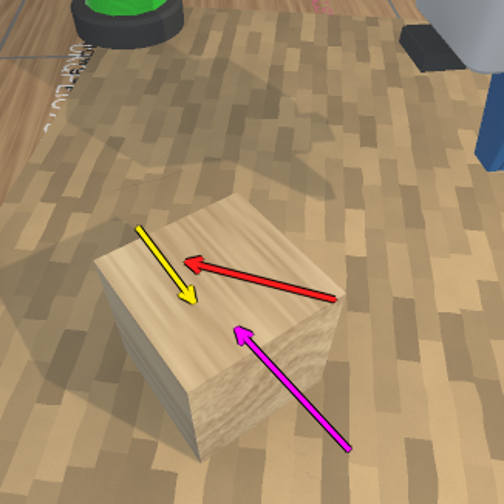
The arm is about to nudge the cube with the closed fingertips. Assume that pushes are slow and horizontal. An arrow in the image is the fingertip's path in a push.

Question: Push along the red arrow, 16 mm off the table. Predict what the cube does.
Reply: It slides, and turns counterclockwise by about 30° (seen from above).
